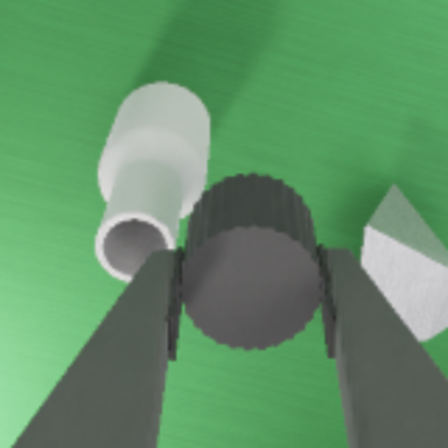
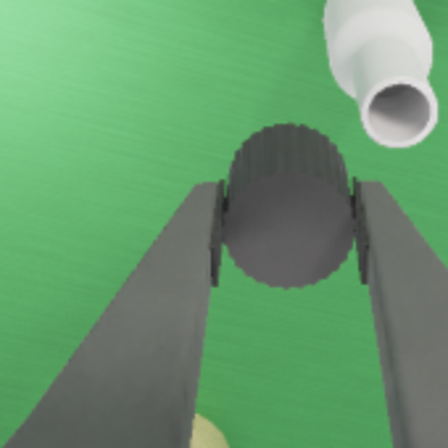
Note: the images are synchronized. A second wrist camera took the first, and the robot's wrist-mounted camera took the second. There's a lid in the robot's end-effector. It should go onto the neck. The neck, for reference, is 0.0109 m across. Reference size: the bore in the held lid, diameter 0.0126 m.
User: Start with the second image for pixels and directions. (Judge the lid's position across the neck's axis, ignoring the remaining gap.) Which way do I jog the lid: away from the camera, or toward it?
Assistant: toward
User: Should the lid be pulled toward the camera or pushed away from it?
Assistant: pulled
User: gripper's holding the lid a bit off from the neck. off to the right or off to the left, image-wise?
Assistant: to the left
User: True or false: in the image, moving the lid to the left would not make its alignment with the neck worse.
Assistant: False
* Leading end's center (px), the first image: [250, 230]
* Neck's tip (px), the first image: [135, 248]
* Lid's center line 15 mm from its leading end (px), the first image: [250, 289]
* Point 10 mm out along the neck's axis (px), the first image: [126, 284]
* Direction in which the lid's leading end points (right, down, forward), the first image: [0.00, -0.39, 0.92]
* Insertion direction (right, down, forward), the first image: [-0.01, -0.38, 0.93]
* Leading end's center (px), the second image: [288, 177]
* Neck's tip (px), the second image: [399, 113]
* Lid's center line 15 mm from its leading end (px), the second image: [289, 231]
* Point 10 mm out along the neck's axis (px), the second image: [408, 141]
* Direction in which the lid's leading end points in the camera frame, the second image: [-0.01, -0.36, 0.93]
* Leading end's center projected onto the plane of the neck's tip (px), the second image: [287, 154]
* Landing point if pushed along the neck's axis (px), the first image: [250, 206]
